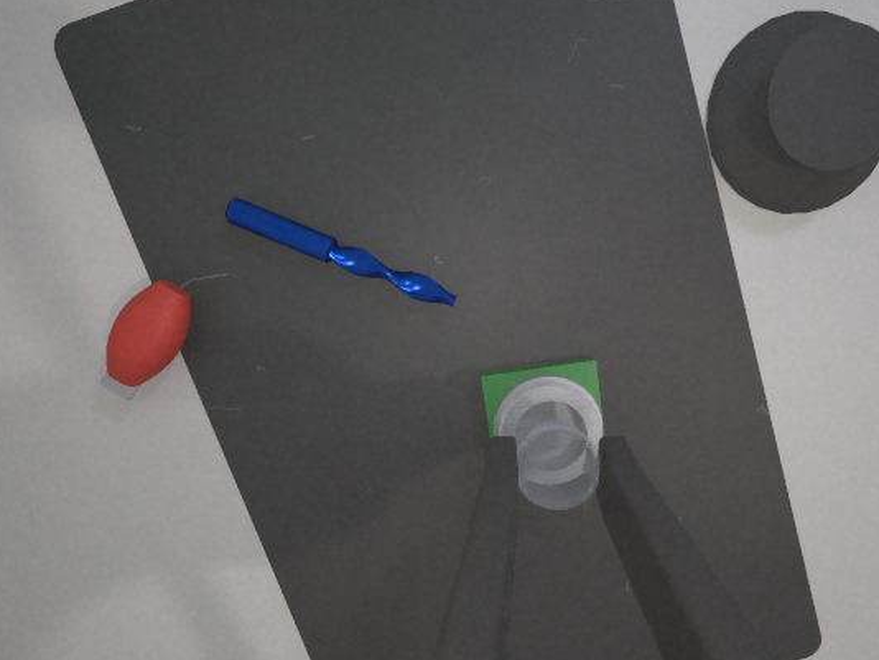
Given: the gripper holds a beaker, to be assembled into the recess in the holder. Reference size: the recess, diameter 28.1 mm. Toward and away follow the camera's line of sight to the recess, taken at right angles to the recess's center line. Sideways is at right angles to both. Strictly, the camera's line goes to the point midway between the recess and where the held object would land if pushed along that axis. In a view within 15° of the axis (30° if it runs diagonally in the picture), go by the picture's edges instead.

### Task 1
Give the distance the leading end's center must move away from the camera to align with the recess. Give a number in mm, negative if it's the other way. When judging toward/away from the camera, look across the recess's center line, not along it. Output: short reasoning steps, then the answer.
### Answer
Leading end at (556, 451), recess at (551, 436)
Gap along the axis ≈ 12.1 mm
Pushed straight in, it lands at (552, 442)
Its miss has a component of 5.6 px away from the camera
Scale that way ≈ 2.49 px/mm
Offset = 5.6 / 2.49 = 2.2 mm
Answer: -2.2
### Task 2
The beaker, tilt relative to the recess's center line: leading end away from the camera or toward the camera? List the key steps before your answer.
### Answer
If it were straight, the beaker would be seen about 19° from end-on
It's seen about 16° from end-on
Its tail end leans 19 - 16 = 3° toward the camera, so its leading end points away from the camera
Answer: Away
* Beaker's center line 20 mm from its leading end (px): (557, 468)
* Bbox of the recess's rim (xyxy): [514, 400, 587, 471]
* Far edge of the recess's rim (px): (565, 468)
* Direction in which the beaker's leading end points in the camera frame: [0.10, -0.17, 0.98]
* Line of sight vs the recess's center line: 17°
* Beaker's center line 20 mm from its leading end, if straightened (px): (563, 469)
